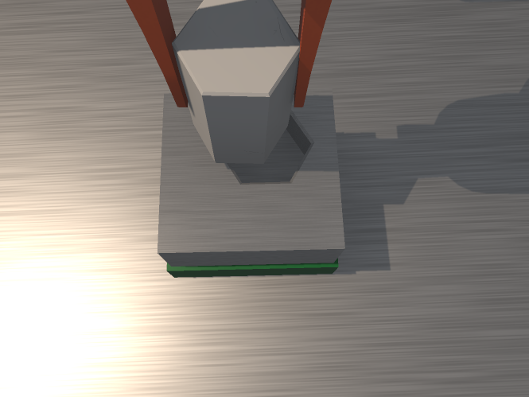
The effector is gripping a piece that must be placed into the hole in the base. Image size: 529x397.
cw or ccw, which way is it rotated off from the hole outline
cw

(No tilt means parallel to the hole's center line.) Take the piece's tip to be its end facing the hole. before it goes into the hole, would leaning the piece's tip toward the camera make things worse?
no

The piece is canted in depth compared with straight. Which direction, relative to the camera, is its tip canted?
Away from the camera

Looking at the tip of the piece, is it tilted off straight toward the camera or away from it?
Away

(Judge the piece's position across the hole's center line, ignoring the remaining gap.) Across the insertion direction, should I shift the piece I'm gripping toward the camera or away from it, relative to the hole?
I should shift it toward the camera.

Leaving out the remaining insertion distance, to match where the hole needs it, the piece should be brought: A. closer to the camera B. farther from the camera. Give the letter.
A

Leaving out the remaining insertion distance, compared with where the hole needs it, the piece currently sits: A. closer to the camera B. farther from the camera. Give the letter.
B

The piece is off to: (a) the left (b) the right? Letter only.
a
